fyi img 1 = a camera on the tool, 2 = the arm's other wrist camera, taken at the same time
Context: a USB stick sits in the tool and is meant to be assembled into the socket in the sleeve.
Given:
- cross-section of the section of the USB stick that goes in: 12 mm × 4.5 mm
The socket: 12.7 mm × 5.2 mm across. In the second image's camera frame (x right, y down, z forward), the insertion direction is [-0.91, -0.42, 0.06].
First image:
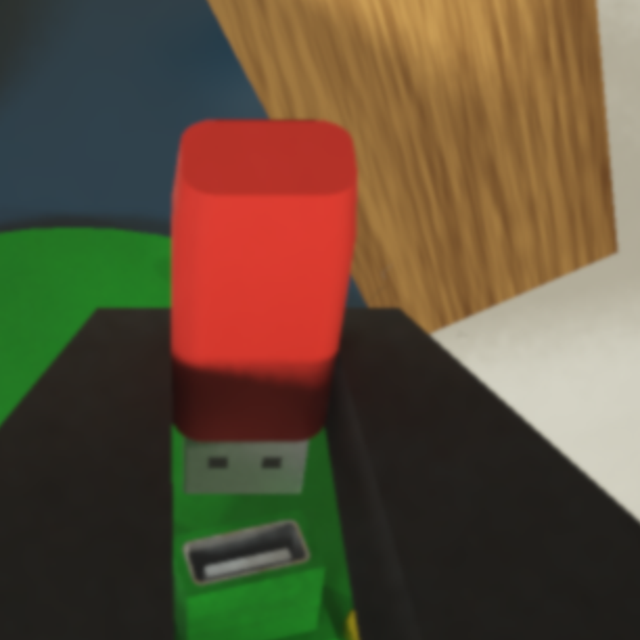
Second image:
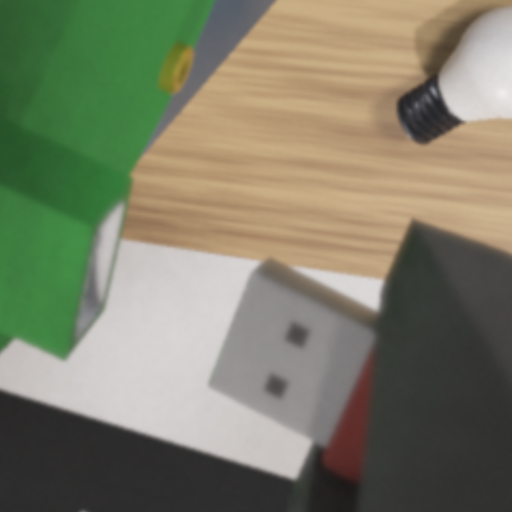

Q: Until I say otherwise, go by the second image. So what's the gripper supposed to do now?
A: Swing the USB stick's back end 2° up in the image and 3° away from the camera, pivoting on its tip. Turn it 14° counterclockwise, as seen from its back end. Move the USB stick 1.1 mm down in the image. Then guide it straight in.
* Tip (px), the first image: [241, 476]
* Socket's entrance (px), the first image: [245, 551]
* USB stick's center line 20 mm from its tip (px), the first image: [251, 351]
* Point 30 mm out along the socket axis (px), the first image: [257, 366]
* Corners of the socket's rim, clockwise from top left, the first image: [184, 545], [293, 521], [308, 558], [196, 583]
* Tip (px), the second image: [236, 321]
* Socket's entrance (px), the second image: [98, 271]
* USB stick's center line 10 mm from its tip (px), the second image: [339, 373]
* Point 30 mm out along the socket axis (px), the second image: [413, 416]
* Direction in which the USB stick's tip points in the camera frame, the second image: [-0.89, -0.45, 0.10]
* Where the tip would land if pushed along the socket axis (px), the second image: [104, 260]
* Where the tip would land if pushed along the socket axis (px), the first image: [237, 547]

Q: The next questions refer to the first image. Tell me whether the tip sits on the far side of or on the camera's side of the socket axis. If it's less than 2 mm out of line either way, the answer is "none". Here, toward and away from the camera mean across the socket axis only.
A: none
